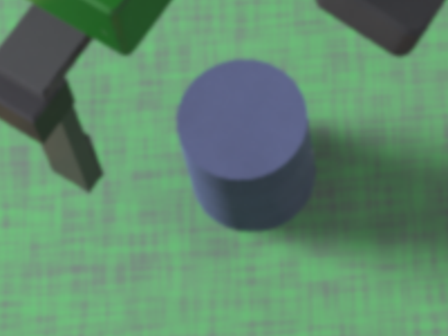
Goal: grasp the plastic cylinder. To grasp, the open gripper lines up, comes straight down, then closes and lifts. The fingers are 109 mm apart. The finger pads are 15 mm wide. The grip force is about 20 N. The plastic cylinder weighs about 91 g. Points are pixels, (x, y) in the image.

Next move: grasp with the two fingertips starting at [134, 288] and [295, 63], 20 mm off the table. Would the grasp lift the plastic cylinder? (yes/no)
yes
